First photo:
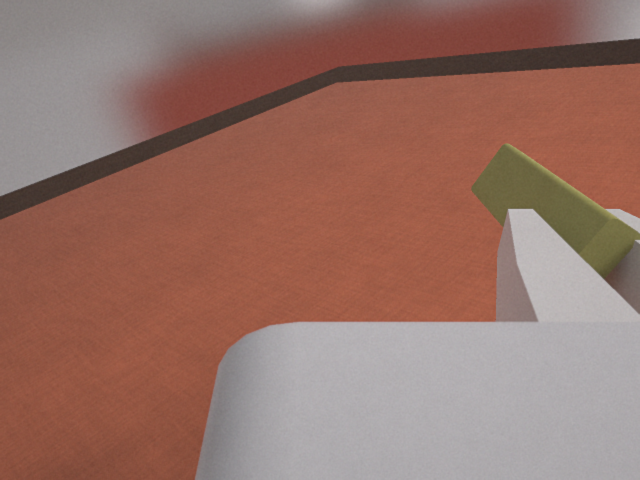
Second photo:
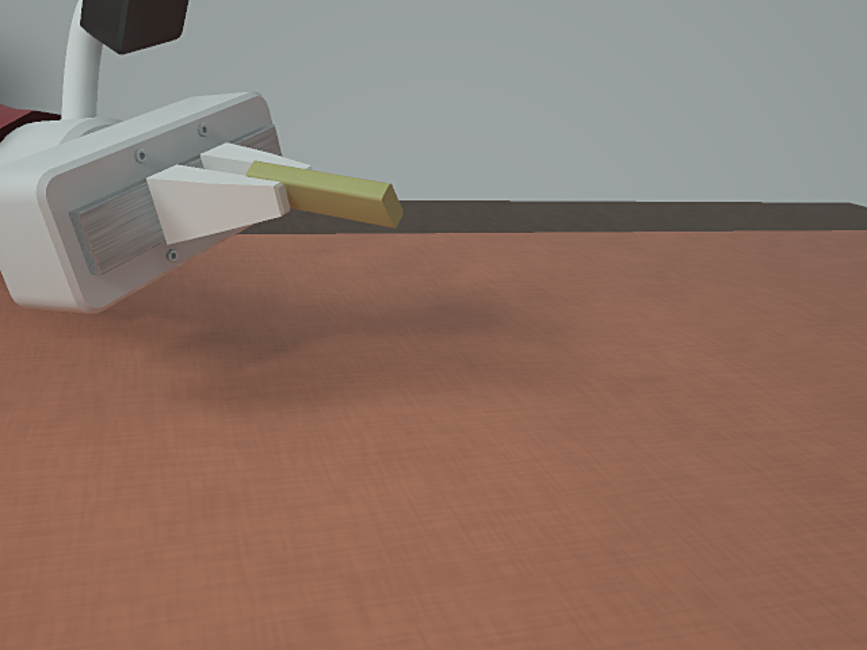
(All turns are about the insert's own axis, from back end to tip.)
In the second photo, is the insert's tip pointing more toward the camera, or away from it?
toward

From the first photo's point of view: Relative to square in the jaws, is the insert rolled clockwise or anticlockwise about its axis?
clockwise

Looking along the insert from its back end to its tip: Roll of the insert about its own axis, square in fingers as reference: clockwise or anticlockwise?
clockwise
